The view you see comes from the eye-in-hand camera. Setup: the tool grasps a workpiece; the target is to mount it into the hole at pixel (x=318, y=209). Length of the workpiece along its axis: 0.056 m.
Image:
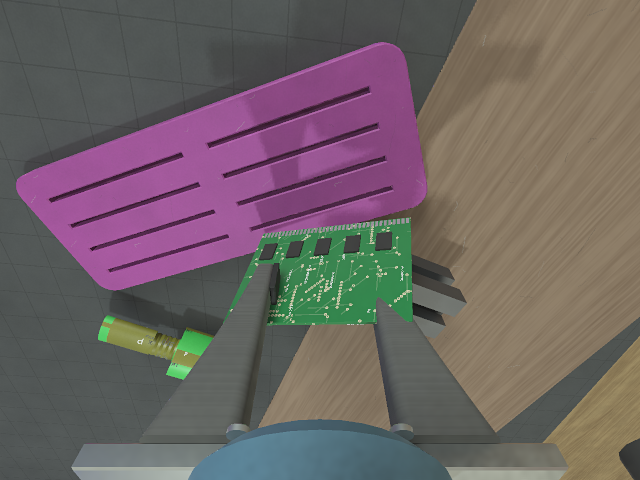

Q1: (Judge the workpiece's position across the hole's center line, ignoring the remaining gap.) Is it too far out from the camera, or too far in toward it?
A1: Too far out from the camera, 4.6 mm.

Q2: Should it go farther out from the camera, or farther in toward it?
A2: Farther in toward the camera, 4.6 mm.

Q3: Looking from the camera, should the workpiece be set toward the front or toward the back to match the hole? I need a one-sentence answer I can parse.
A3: It should be set toward the front.

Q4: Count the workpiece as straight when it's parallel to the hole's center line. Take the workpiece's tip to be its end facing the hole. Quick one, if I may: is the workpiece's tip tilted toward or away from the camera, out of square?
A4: Toward

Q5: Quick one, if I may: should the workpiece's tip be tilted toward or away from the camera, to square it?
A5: Away

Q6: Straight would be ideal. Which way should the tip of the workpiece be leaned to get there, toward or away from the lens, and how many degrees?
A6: Away from the lens, 10°

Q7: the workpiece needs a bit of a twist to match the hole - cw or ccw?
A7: ccw

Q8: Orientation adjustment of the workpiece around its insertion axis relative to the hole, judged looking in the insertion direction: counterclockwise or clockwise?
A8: counterclockwise

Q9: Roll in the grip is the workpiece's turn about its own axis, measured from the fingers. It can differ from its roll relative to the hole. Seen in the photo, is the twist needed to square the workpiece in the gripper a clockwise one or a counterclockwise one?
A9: It's a clockwise twist.

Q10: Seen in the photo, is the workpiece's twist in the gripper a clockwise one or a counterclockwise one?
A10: It's a counterclockwise twist.

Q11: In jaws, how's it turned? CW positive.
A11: -17°

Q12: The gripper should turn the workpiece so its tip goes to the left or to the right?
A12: So the tip goes to the left.

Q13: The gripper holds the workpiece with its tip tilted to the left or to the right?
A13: The tip is tilted to the right.

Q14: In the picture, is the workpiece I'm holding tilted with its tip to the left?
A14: No

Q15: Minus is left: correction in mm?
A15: -6.4 mm

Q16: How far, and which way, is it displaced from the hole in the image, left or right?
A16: 6.4 mm right
